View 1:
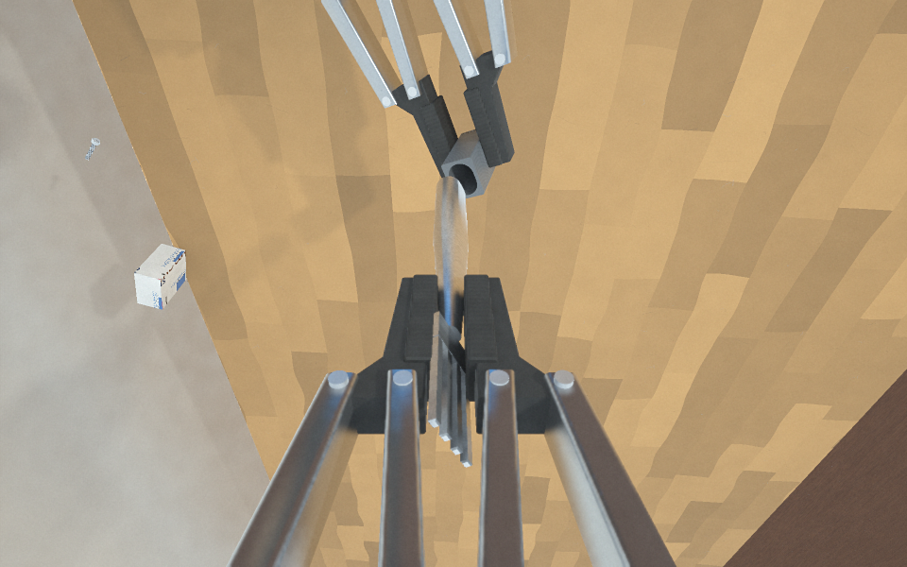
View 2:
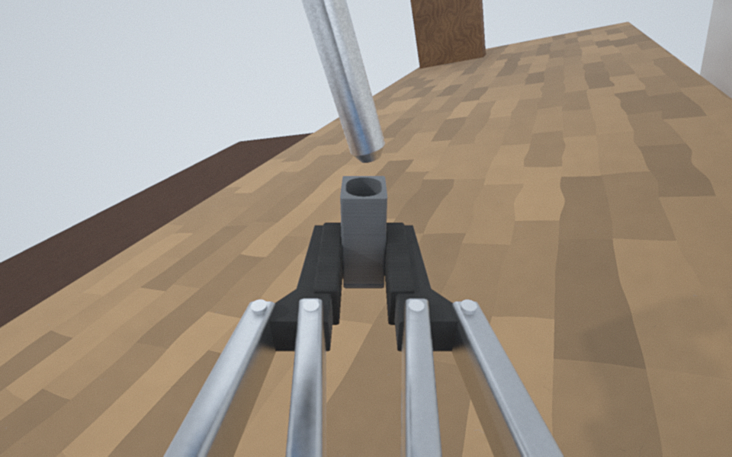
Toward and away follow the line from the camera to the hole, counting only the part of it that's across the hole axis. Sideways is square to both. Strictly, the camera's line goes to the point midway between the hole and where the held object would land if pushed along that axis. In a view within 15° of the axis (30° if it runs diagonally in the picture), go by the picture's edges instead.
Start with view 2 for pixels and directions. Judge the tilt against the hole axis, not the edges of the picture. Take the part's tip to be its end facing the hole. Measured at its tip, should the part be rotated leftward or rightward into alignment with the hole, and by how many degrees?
Leftward, 16°

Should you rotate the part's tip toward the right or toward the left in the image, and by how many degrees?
Toward the left, 16°

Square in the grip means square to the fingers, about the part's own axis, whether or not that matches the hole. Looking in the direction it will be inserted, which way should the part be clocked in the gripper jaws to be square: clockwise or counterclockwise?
Clockwise

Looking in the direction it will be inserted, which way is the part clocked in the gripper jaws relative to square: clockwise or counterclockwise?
Counterclockwise

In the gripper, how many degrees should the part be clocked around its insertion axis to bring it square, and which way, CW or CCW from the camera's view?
27° CW

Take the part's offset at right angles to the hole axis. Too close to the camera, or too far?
Too close.

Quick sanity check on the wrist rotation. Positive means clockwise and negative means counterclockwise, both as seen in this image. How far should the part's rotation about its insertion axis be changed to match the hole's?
5°

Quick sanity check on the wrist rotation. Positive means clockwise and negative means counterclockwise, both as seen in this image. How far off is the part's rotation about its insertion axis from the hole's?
-5°

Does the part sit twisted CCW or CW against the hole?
It sits twisted 5° CCW.

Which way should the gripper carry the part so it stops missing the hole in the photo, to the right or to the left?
It should carry it to the left.

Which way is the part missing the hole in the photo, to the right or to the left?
It's missing it to the right.

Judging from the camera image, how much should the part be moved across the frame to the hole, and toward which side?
2 mm toward the left
